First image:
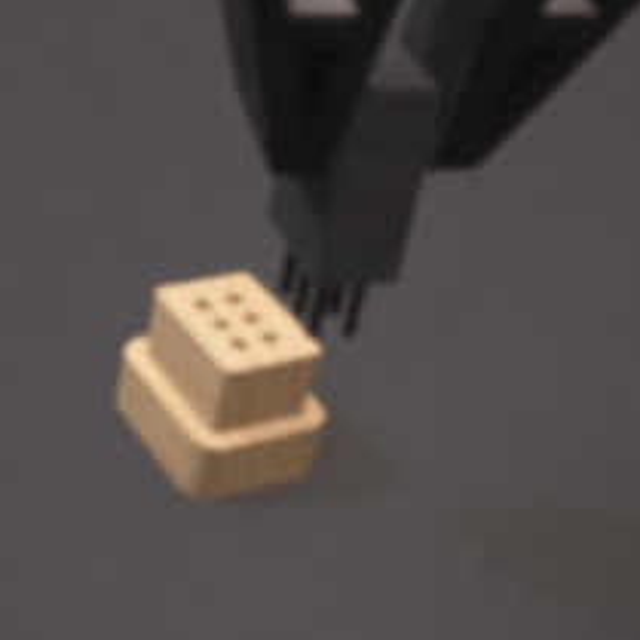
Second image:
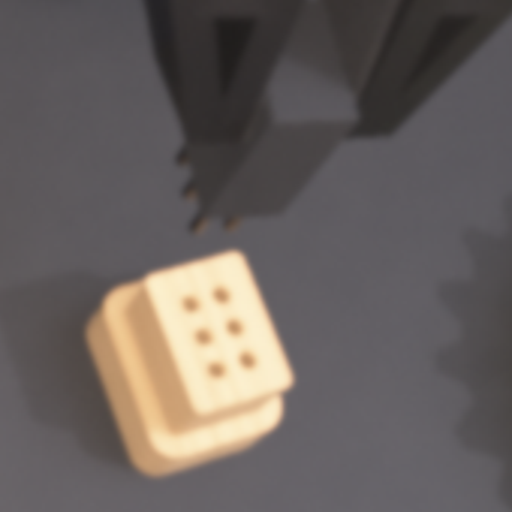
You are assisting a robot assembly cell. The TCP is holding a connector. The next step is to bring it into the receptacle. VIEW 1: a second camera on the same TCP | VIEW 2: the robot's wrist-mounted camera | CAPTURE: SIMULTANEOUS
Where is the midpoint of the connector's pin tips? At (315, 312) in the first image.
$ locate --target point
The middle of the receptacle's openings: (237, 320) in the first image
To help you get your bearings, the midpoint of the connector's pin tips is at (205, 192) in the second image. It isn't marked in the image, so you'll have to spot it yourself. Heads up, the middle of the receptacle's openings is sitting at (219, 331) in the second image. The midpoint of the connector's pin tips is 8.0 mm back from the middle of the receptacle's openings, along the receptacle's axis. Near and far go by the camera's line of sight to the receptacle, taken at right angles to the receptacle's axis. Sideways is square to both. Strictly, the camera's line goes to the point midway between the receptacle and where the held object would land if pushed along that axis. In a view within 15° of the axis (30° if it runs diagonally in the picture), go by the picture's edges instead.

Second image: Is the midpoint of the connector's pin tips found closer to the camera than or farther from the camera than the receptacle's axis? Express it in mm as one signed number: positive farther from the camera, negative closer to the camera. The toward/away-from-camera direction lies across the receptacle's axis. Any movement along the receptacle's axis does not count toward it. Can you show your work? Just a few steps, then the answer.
The second image: tip at (205, 192), receptacle at (219, 331)
The first image: tip at (315, 312), receptacle at (237, 320)
Let g be the gap along the axis, d the offset away from the second image's camera, and s the offset to the right in the second image
s ≈ -9.6 mm
In the second image it looks 8.4 mm out along the axis: 0.51 g + 0.86 d + 0.05 s = 8.4
In the first image it looks 2.0 mm out along the axis: 0.84 g - 0.49 d + 0.2 s = 2.0
Solving: g = 7.9 mm, d = 5.6 mm
So: 5.6

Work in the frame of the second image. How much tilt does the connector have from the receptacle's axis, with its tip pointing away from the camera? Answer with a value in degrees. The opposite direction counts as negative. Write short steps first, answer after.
If it were straight, the connector would be seen about 34° from end-on
It's seen about 34° from end-on
Its top leans 34 - 34 = 0°
So: 0

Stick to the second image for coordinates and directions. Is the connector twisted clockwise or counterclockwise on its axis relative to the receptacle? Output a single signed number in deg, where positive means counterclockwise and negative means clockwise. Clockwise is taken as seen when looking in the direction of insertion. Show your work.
Across its tip, its midline runs from (183, 193) to (226, 191)
Matched to the receptacle, that would run from (184, 198) to (224, 187)
So it's rolled about 12° clockwise
So: -12
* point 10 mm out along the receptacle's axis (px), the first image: (255, 230)
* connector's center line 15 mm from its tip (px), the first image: (350, 161)
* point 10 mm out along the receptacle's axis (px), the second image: (257, 289)
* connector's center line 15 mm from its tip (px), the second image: (260, 114)
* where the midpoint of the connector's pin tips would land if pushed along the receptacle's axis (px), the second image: (177, 229)
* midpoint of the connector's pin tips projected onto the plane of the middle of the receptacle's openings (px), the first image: (297, 385)
